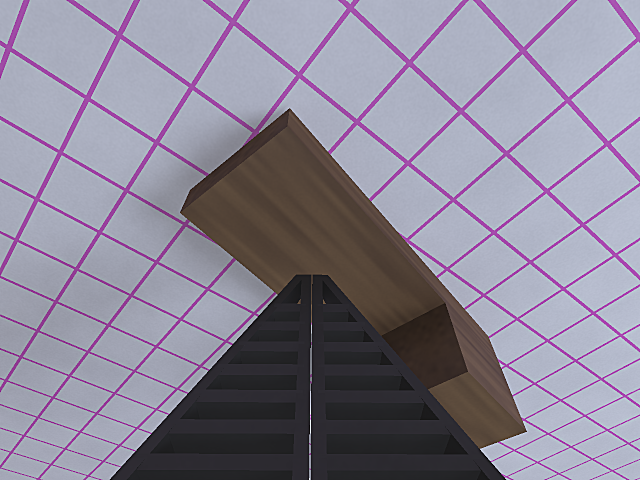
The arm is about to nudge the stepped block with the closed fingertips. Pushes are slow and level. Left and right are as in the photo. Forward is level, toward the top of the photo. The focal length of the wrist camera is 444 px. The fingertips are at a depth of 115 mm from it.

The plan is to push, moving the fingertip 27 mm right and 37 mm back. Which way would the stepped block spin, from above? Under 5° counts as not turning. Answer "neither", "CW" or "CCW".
neither
